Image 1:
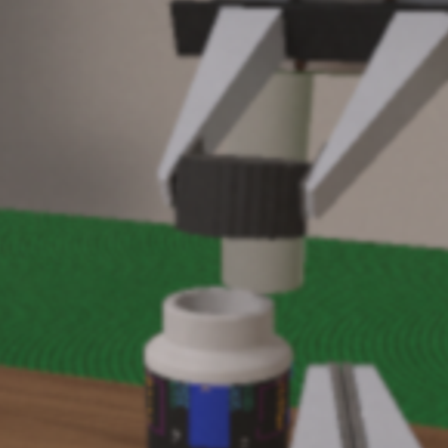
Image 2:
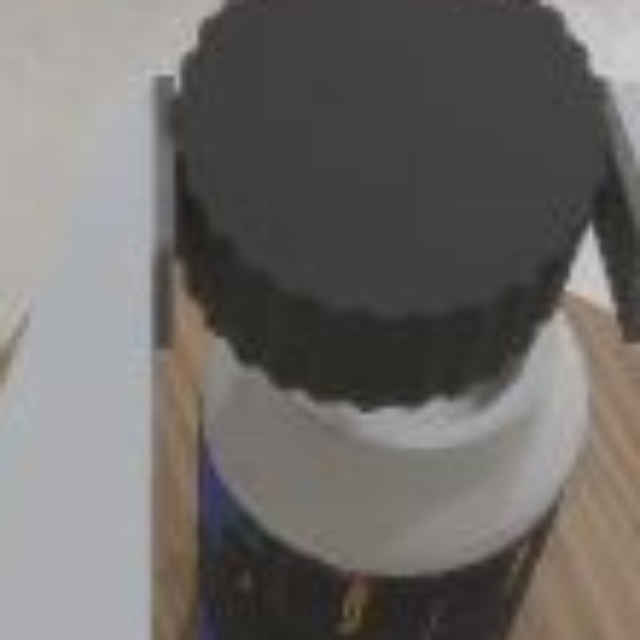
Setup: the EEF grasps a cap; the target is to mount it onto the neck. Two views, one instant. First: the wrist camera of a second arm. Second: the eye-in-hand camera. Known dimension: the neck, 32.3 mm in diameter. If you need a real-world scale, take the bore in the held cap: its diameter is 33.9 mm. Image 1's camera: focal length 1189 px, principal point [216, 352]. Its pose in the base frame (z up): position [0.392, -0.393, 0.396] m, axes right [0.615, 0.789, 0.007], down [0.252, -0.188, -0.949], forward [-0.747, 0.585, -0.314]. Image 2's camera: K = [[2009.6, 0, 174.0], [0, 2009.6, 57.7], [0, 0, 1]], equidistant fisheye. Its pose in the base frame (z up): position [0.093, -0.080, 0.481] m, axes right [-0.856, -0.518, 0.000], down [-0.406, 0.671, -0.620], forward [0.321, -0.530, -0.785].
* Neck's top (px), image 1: [218, 301]
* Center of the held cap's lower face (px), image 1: [240, 231]
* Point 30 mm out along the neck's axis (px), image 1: [219, 200]
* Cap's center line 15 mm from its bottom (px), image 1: [243, 178]
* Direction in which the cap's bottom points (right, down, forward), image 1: [-0.05, 0.98, 0.22]
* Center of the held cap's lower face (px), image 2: [374, 225]
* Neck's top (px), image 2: [408, 317]
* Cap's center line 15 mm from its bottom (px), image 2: [387, 148]
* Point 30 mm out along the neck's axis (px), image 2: [439, 150]
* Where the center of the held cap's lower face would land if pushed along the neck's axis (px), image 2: [357, 337]
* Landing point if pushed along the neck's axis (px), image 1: [239, 301]
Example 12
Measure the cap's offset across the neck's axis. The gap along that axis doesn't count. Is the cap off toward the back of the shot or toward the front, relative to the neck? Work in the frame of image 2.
Toward the front
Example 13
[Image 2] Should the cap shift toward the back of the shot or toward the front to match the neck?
Toward the back
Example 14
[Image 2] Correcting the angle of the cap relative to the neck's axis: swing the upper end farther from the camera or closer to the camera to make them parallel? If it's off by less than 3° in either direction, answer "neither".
Farther
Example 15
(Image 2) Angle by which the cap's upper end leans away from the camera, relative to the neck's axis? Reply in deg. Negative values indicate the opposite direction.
-6.3
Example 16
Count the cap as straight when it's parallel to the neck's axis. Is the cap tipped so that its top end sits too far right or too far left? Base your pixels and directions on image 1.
right
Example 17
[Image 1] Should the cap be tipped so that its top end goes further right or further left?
left
